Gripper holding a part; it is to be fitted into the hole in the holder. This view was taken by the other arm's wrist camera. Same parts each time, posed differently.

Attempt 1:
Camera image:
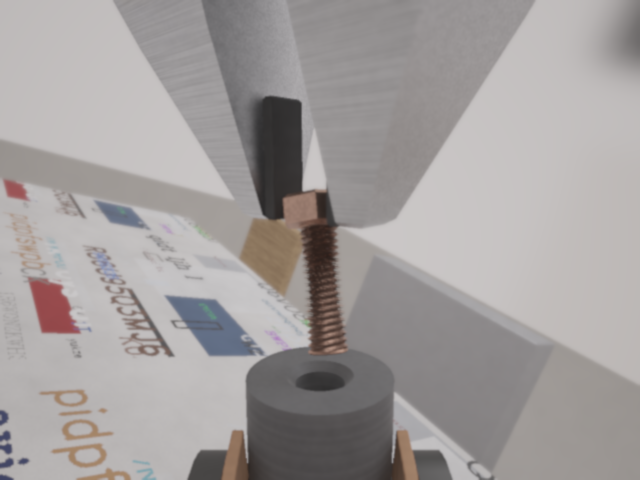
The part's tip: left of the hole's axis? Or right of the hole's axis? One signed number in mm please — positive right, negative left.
1
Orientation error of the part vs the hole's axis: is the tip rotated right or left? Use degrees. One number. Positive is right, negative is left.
5
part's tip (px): x=328, y=352
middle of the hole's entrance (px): x=320, y=374
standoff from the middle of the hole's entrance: 4 mm

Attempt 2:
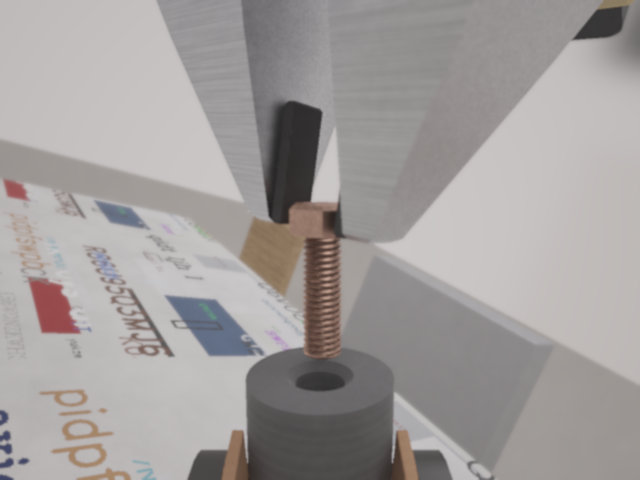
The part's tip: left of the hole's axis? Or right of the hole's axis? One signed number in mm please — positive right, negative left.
0
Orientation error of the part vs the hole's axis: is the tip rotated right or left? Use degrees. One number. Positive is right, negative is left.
0
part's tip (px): x=322, y=352
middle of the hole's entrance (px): x=320, y=374
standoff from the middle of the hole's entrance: 2 mm

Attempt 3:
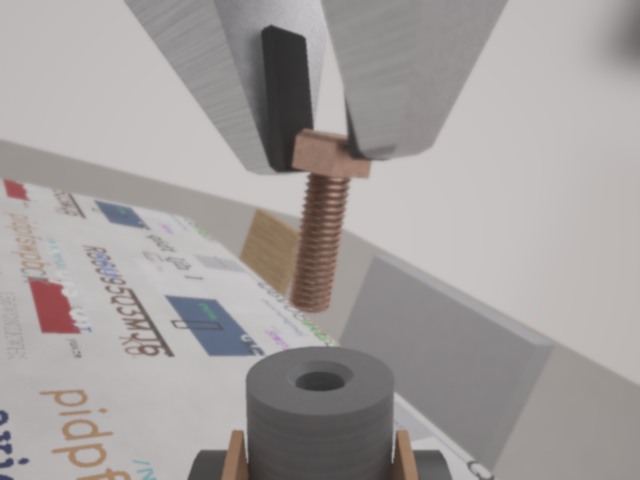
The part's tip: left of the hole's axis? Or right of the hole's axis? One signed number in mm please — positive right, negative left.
-2
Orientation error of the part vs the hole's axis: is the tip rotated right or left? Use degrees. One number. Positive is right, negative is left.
-9
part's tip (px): x=308, y=304
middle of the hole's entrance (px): x=320, y=374
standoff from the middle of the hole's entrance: 11 mm

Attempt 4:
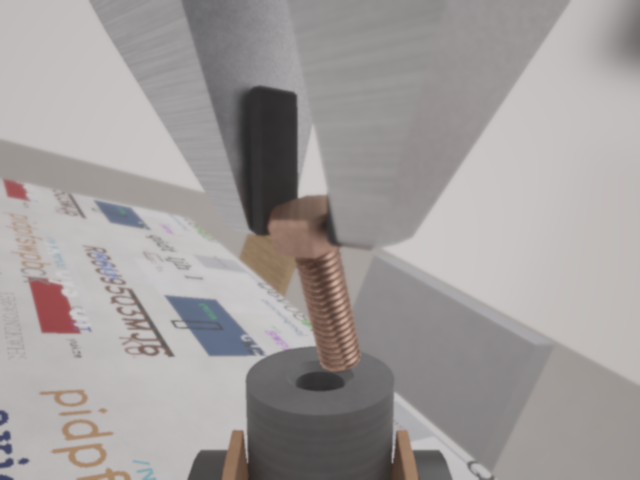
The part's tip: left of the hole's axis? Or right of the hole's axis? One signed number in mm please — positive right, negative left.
3
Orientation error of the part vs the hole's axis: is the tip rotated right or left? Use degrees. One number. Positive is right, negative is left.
11
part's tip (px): x=340, y=358
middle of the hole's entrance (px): x=320, y=374
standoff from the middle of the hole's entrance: 3 mm

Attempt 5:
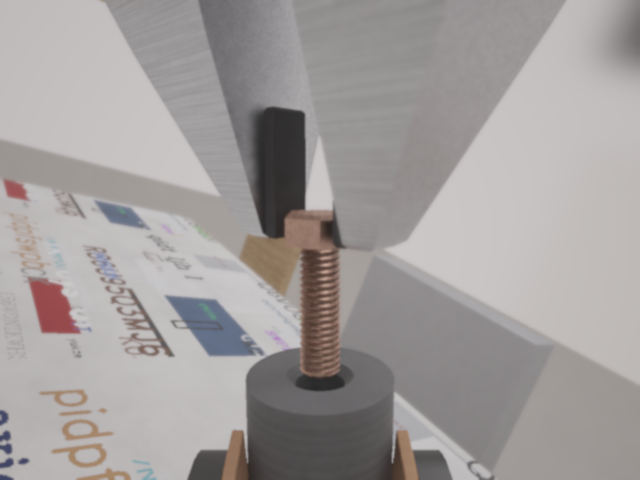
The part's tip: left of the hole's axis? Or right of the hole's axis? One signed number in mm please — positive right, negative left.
0
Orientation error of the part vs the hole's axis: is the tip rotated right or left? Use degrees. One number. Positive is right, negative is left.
0
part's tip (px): x=319, y=369
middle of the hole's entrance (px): x=320, y=374
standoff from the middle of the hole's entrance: 1 mm

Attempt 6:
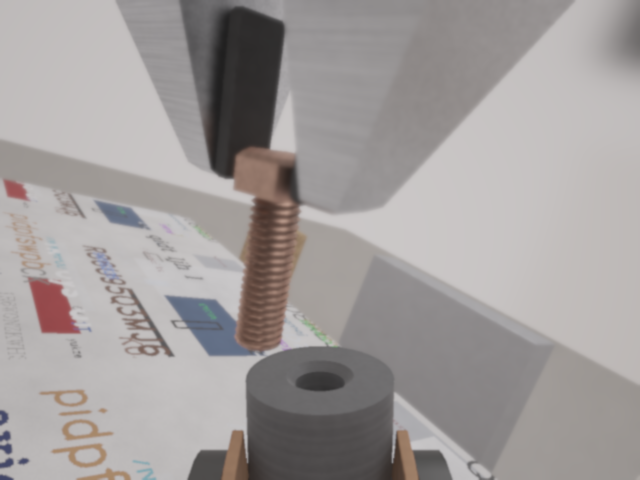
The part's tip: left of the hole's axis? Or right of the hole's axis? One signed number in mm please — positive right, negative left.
-8
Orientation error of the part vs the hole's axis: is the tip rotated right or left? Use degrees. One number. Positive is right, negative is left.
-9
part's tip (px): x=258, y=339
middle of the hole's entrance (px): x=320, y=374
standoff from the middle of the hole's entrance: 9 mm

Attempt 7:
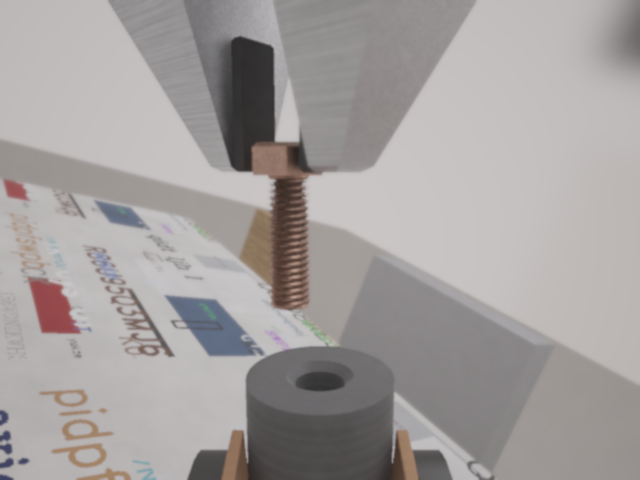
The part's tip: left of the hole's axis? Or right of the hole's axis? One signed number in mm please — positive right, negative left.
-4
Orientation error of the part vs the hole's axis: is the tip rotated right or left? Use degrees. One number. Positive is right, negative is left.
0
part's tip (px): x=289, y=304
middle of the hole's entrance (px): x=320, y=374
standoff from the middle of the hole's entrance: 10 mm
